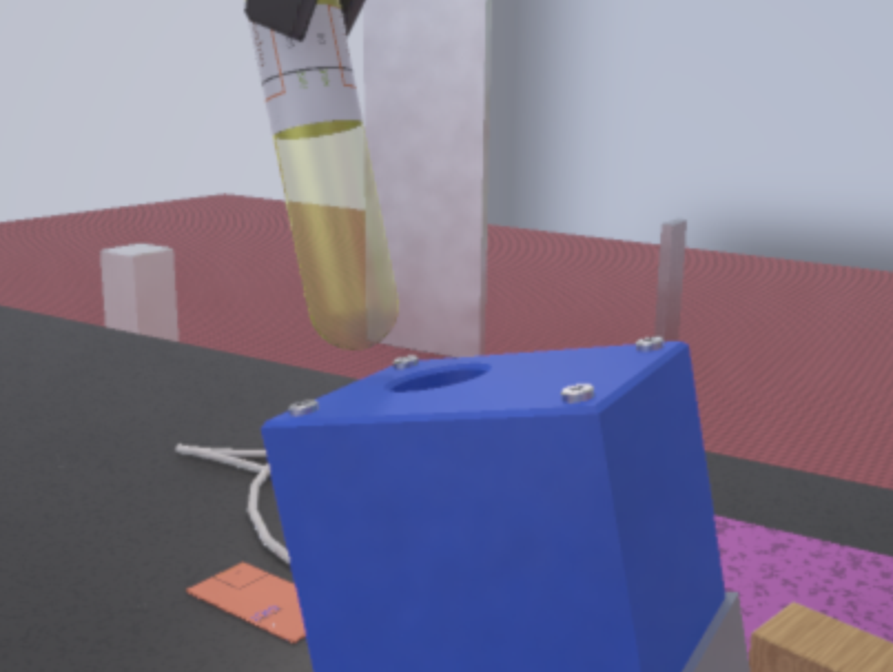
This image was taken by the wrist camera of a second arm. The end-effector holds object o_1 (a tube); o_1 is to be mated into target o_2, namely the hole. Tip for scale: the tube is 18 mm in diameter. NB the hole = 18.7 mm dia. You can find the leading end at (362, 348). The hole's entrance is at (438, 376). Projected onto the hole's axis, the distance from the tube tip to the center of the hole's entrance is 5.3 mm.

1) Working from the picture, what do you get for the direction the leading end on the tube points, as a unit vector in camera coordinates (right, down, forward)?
[0.19, 0.98, 0.06]

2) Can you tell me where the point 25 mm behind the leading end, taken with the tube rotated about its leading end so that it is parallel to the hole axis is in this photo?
(338, 226)

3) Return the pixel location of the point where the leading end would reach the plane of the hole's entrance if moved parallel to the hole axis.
(367, 373)

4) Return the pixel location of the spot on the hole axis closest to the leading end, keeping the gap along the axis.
(433, 349)

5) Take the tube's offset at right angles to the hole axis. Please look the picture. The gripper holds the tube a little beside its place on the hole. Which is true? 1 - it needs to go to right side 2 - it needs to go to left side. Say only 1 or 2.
1

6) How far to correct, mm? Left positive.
-13.2 mm

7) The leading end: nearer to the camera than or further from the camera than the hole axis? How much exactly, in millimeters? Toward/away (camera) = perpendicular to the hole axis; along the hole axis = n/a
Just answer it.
18.4 mm further

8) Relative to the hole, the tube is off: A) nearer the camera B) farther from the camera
B

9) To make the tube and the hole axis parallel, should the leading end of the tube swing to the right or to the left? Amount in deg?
0 degrees

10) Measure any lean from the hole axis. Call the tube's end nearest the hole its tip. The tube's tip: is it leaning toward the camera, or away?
toward

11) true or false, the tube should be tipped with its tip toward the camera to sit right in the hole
false
